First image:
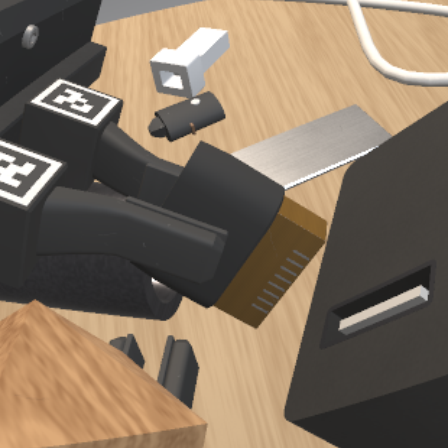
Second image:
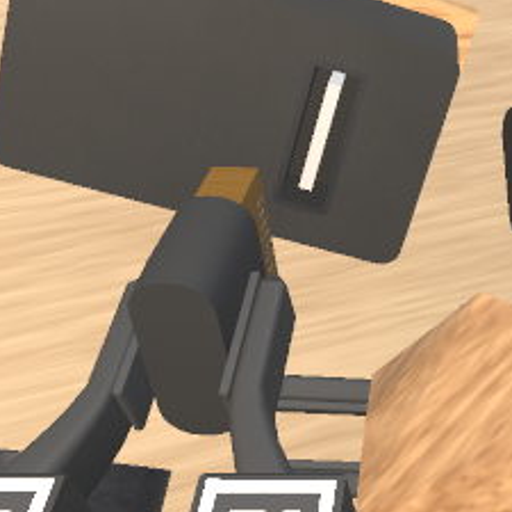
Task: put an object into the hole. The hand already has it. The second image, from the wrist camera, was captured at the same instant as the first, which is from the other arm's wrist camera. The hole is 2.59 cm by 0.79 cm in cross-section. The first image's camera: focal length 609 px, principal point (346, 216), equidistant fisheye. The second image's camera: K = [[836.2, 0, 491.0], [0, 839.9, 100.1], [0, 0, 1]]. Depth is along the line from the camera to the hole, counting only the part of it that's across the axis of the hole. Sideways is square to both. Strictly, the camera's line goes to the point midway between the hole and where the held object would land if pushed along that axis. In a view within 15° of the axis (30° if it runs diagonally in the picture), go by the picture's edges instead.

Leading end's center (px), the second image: (248, 230)
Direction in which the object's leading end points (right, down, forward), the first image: [0.82, 0.50, 0.27]
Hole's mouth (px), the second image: (318, 139)
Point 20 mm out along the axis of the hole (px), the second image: (300, 189)
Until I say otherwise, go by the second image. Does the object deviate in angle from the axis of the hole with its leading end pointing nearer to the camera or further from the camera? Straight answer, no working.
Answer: Nearer
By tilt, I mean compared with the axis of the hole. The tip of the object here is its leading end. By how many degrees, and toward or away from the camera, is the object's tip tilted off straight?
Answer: 11.8 degrees, toward the camera.
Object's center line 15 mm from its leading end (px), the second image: (219, 293)
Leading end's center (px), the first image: (291, 277)
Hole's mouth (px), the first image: (374, 306)
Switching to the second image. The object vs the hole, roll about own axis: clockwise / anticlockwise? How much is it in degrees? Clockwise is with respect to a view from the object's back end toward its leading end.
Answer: Anticlockwise, 19.4 degrees
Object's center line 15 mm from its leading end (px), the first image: (225, 239)
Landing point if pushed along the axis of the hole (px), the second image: (260, 202)
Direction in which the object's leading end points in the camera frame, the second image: [0.04, -0.50, 0.87]
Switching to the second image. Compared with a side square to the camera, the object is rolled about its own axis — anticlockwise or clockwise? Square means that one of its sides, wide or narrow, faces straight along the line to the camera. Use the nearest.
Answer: Anticlockwise
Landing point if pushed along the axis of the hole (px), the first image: (327, 302)
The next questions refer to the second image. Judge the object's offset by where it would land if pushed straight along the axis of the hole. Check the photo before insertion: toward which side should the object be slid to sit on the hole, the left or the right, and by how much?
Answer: The right, 5 mm
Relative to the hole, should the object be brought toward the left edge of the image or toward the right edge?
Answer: It should be brought toward the right edge.
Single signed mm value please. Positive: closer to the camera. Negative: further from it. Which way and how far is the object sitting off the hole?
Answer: -15
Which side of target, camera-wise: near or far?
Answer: Far.
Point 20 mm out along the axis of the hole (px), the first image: (293, 246)
